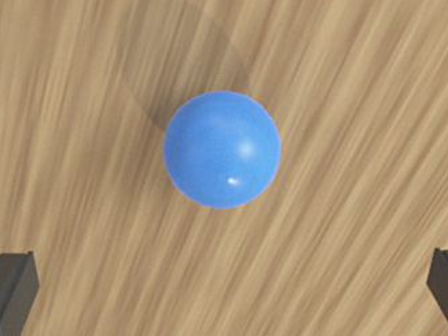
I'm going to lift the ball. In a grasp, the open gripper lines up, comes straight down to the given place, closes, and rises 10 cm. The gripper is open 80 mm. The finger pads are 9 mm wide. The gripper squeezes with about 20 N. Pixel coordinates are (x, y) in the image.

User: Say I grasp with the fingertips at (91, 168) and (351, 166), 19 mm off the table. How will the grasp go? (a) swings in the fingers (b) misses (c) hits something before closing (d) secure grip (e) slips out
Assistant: d
